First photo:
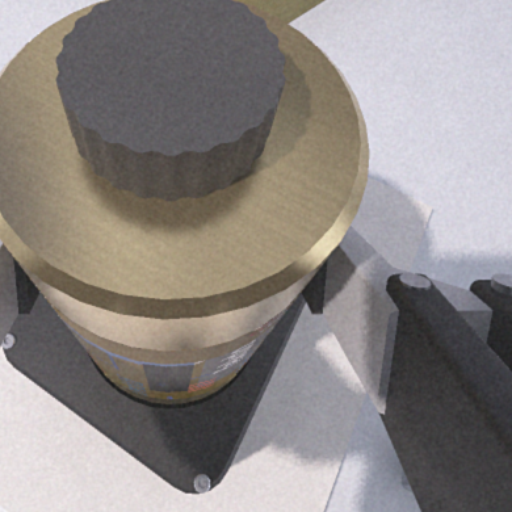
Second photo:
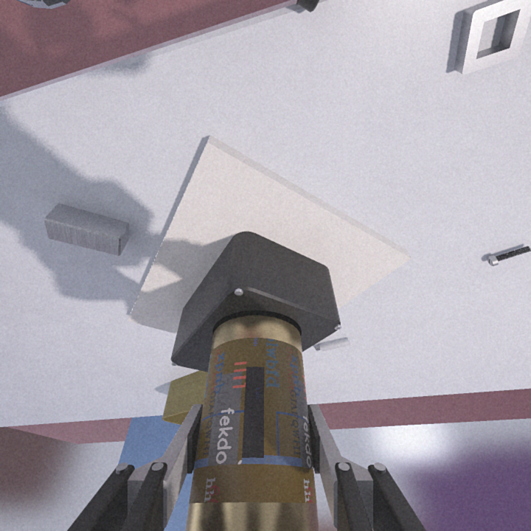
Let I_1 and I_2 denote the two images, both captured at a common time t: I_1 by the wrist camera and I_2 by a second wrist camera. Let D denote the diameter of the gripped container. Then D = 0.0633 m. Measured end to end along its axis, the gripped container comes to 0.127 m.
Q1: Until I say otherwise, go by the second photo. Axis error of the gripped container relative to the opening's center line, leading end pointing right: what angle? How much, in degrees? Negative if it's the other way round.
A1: 0
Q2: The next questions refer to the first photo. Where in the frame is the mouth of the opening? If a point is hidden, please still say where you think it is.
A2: (170, 308)
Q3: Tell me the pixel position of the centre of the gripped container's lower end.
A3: (170, 306)
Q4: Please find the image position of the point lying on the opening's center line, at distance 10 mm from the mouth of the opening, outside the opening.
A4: (170, 300)
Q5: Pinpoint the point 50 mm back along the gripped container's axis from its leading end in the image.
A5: (170, 257)
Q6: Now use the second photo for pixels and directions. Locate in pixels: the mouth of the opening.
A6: (257, 334)
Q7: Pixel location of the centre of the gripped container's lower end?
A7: (257, 336)
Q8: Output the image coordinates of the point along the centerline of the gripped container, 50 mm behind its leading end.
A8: (255, 412)
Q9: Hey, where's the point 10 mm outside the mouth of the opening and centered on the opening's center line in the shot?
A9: (257, 347)
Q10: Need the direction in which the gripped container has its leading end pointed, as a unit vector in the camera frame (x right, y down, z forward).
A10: [0.00, -0.74, 0.68]
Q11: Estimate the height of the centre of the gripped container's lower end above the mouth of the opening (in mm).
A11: 1.7 mm
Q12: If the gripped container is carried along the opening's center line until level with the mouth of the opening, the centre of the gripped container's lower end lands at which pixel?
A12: (257, 334)
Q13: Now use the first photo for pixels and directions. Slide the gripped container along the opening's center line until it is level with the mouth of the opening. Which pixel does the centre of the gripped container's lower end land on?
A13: (170, 308)
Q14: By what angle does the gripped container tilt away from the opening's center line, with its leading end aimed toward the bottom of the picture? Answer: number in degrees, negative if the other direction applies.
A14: 0
